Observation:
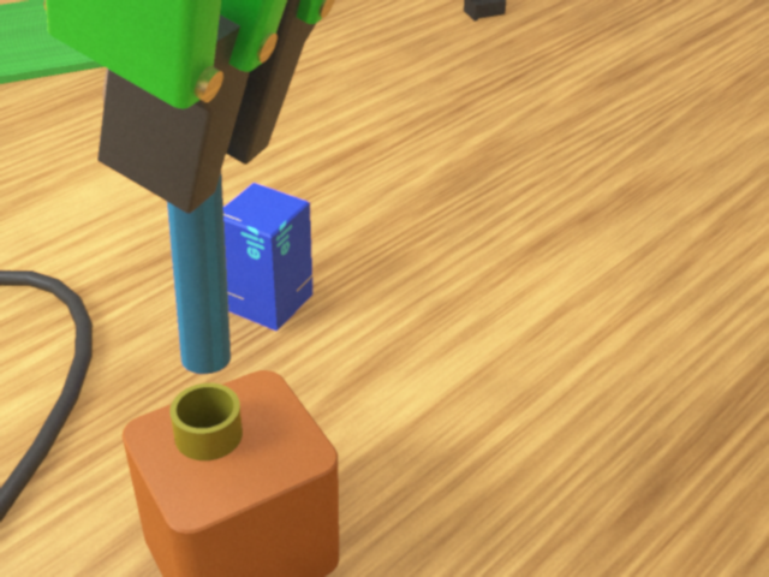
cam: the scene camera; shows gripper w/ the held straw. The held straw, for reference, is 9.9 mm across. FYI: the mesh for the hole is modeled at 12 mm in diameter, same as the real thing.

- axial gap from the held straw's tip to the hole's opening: 15.1 mm
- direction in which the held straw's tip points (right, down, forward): [-0.05, 0.81, 0.59]
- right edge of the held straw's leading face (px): (231, 355)
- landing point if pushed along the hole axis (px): (212, 410)
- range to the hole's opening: 21.4 cm
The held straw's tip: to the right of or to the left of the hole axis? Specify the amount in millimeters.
right, 1.5 mm
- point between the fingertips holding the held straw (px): (187, 152)
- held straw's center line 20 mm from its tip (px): (200, 276)
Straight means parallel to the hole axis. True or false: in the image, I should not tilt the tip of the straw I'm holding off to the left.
True
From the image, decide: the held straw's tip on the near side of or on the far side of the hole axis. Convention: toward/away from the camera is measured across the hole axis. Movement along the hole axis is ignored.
near side
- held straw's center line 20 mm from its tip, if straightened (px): (196, 280)
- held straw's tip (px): (206, 358)
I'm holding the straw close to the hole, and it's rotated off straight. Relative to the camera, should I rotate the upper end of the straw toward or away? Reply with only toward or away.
toward
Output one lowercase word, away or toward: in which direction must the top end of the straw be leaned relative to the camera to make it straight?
toward
